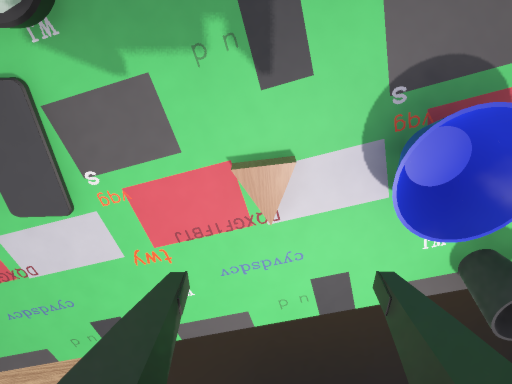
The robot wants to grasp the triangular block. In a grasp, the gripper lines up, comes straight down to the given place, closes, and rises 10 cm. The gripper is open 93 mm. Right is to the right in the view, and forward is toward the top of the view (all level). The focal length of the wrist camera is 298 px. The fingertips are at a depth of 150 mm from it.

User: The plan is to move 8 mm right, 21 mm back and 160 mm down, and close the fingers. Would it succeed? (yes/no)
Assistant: yes

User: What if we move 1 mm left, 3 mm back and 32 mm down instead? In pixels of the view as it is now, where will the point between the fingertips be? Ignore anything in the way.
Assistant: (275, 244)

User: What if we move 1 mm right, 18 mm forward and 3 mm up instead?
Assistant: (286, 254)

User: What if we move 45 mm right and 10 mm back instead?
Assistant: (368, 293)

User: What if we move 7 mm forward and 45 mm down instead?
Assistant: (277, 218)
